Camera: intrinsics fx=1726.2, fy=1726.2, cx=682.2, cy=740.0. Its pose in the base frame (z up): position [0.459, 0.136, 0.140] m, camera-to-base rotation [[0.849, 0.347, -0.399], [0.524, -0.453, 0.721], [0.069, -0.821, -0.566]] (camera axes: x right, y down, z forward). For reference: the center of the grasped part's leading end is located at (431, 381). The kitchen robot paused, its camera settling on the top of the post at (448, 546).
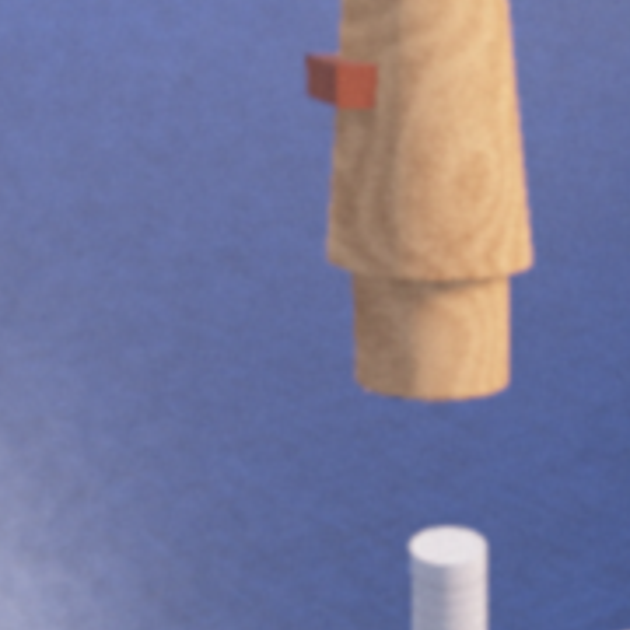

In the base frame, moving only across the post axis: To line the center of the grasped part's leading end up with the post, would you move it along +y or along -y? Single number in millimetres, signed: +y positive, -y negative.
1.9
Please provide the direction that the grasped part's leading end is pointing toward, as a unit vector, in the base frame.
[0.10, -0.12, -0.99]
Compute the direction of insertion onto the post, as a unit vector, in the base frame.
[0.00, 0.00, -1.00]
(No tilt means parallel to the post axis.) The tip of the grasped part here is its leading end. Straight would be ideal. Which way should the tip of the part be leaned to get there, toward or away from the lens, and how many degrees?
Away from the lens, 9°
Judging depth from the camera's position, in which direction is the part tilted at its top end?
Away from the camera's position
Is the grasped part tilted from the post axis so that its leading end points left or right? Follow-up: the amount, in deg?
0°
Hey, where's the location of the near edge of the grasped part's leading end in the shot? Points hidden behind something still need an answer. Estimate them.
(431, 400)
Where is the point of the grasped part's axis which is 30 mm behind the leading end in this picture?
(426, 85)
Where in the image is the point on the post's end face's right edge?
(485, 546)
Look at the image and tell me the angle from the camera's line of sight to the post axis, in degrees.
62°
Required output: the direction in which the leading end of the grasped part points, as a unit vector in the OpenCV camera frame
[-0.04, 0.90, 0.43]
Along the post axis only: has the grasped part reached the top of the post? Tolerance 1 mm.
No
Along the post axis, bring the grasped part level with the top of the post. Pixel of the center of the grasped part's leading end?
(434, 550)
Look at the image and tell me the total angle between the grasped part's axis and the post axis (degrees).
9°
